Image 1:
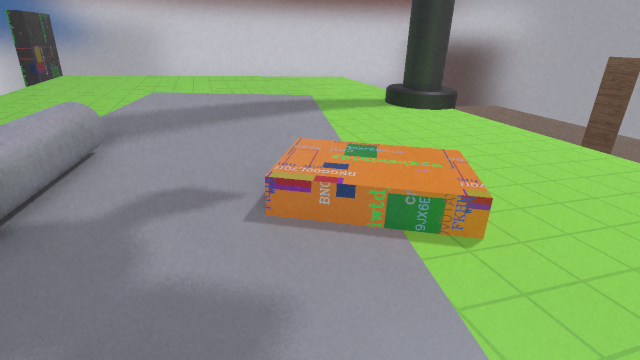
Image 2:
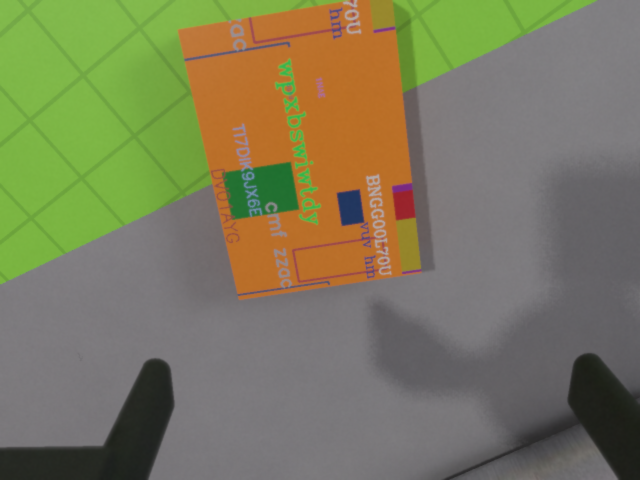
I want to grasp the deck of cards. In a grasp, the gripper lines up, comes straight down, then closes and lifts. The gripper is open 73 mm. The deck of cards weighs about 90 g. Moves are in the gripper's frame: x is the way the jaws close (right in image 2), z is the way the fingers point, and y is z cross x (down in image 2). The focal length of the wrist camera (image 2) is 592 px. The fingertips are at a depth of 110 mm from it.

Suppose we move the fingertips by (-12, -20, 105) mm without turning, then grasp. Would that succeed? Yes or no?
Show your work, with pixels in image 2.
Open fingertips: (199, 154) and (415, 152)
Their height above the table: 12 mm
Way in: clear.
The fingers overlap it by 6 mm from their tips.
Width at the pads: 67 mm
Once gripped, the pads press on it about 10° from head-on.
Weight: about 90 g
Center of mass: (308, 154), 1 mm horizontally from the middle of where it's gripped
The pads can hold that.
Answer: Yes

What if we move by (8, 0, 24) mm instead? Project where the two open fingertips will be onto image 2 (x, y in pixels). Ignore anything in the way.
(233, 321) and (560, 317)
